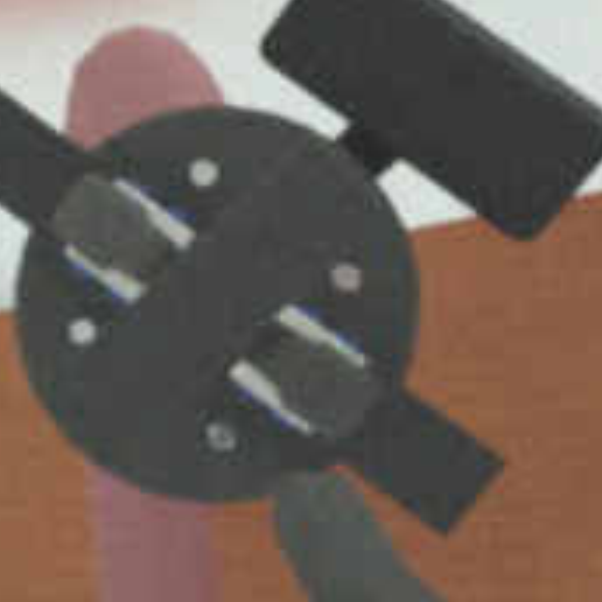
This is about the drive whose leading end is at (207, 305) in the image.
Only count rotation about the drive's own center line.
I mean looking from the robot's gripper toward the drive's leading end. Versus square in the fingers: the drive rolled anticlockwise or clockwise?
anticlockwise

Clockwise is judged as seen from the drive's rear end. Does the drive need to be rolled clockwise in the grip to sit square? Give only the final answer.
yes
